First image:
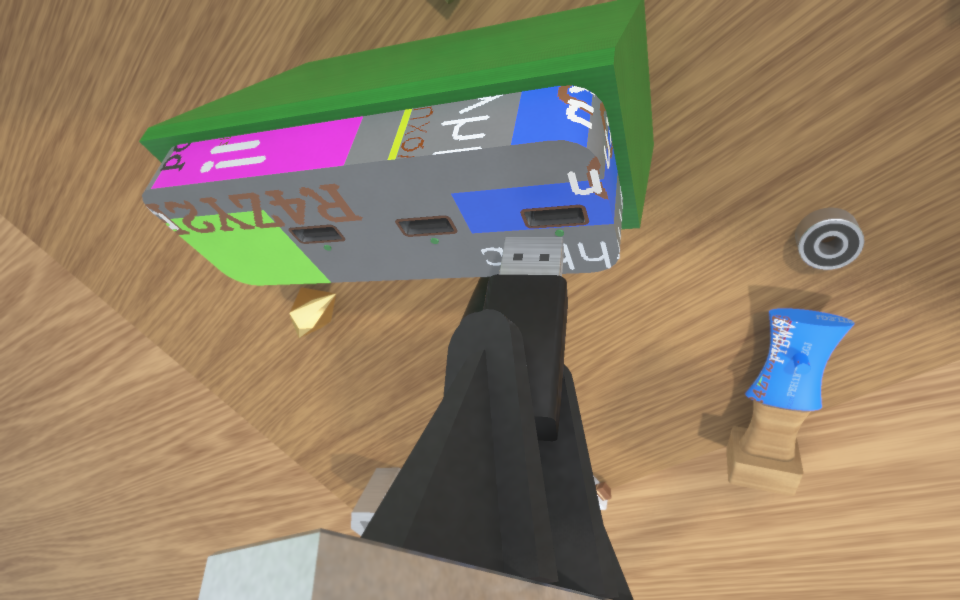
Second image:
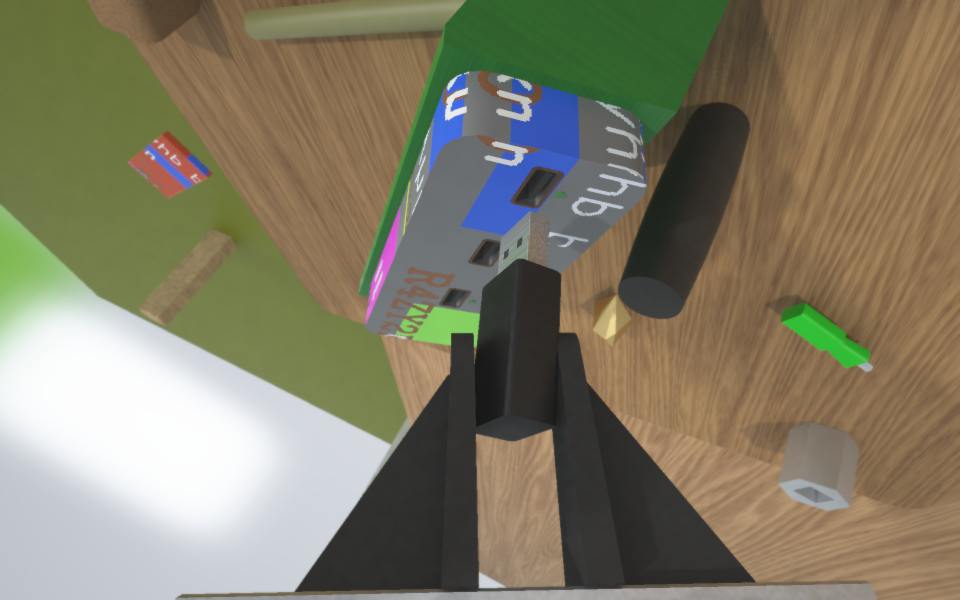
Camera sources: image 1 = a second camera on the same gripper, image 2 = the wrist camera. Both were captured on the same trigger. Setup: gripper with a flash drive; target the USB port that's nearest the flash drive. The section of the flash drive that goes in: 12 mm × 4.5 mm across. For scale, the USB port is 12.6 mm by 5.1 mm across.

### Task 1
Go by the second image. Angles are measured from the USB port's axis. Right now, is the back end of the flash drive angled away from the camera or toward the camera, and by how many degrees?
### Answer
Toward the camera, 4 degrees
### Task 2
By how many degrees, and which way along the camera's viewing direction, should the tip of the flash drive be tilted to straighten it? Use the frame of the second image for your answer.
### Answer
4° toward the camera
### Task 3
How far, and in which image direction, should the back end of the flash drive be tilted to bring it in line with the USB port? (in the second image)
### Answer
3° to the right
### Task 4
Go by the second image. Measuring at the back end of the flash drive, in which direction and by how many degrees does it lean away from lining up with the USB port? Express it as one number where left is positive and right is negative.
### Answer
+3°
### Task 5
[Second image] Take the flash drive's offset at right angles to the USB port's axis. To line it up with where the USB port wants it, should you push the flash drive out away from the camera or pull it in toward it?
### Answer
Pull in
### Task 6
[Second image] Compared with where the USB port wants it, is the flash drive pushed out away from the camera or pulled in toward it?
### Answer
Pushed out
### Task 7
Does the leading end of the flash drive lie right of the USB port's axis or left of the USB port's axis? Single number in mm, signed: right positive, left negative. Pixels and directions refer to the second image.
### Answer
-2.3
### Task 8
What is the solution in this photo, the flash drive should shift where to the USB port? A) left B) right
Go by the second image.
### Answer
B
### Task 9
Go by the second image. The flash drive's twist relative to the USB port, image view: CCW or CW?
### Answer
CW
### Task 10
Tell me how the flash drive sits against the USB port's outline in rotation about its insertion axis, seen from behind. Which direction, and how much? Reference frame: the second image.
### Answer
Clockwise, 9 degrees
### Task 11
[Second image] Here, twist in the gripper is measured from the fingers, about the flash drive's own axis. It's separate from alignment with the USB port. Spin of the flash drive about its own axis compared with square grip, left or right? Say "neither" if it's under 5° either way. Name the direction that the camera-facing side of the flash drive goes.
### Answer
right
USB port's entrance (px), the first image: [554, 216]
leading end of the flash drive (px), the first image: [534, 243]
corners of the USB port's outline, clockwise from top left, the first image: [523, 211], [581, 207], [585, 222], [529, 226]
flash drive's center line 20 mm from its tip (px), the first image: [525, 323]
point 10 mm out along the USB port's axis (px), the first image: [549, 254]
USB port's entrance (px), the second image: [536, 188]
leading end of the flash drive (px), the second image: [524, 228]
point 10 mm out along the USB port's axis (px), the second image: [536, 231]
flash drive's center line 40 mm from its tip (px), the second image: [510, 423]
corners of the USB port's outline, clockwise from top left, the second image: [536, 168], [560, 174], [535, 206], [513, 201]
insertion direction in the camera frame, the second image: [0.04, -0.92, 0.40]
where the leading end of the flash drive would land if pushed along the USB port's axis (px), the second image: [524, 195]
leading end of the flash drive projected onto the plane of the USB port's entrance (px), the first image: [539, 214]
